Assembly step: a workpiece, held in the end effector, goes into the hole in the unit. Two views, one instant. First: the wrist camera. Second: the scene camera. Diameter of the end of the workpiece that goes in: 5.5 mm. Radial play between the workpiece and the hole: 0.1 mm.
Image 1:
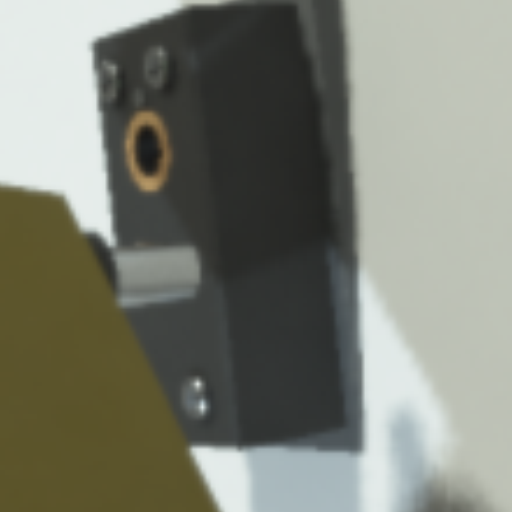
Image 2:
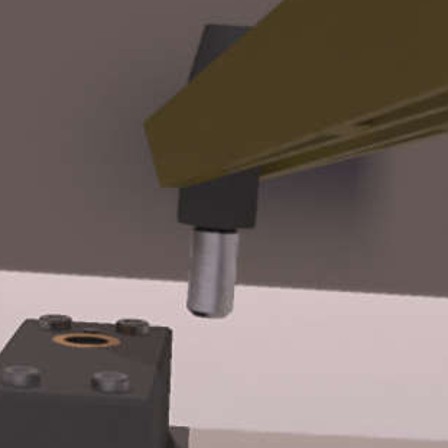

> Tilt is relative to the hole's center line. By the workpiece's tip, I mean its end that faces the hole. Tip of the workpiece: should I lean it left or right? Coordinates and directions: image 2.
Right.
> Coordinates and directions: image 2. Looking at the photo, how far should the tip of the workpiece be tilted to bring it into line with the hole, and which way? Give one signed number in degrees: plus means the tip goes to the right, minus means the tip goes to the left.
2°
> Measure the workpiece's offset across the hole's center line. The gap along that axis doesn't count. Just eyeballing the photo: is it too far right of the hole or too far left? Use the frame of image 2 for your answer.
It's too far right.
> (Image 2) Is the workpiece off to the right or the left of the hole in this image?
The right
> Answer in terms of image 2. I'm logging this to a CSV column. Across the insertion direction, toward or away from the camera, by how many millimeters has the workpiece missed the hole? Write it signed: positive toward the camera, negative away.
14
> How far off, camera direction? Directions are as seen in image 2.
14 mm too close to the camera.
